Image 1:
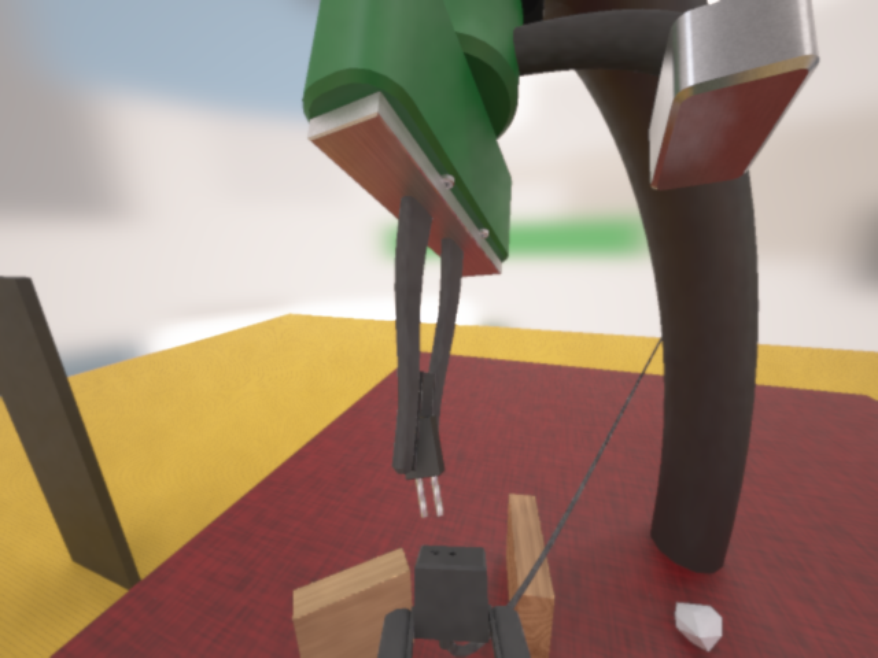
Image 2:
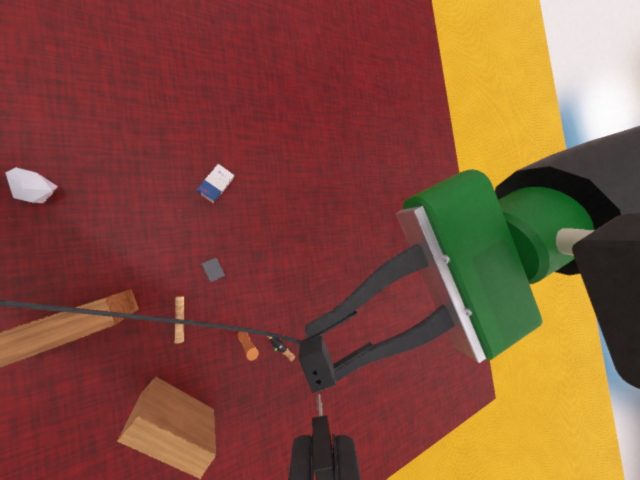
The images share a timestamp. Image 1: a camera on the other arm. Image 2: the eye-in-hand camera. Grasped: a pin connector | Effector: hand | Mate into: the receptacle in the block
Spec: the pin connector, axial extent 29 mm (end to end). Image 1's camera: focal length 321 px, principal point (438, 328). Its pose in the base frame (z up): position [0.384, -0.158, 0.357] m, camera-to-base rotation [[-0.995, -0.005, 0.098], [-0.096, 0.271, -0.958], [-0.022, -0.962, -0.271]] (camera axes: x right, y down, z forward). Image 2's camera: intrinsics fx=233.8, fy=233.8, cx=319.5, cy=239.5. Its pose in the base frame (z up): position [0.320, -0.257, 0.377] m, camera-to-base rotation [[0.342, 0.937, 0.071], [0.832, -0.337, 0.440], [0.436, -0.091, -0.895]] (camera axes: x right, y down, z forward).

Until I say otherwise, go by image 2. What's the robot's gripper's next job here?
Tilt the pin connector's rear end 2.6° to the left and 10.0° toward the viewer, pivoting on its tip. Turn it 11.6° anticlockwise, as seen from its rear end. Shift the pin connector 0.9 mm to the left and 3.4 mm toward the viewer. Then guide it straight in.
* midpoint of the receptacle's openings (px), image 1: (444, 552)
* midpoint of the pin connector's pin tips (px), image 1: (432, 515)
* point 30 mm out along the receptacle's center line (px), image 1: (443, 446)
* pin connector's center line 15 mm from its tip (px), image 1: (423, 463)
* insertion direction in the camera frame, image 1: [0.00, 0.98, -0.19]
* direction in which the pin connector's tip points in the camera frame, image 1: [0.18, 0.96, -0.22]
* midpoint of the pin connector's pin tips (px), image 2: (319, 400)
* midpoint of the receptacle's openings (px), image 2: (316, 377)
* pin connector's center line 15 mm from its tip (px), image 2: (322, 435)
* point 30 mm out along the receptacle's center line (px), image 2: (317, 434)
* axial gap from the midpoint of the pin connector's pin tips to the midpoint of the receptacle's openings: 10.0 mm
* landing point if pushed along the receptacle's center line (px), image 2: (318, 384)
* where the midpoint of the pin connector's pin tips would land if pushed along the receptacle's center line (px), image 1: (432, 551)
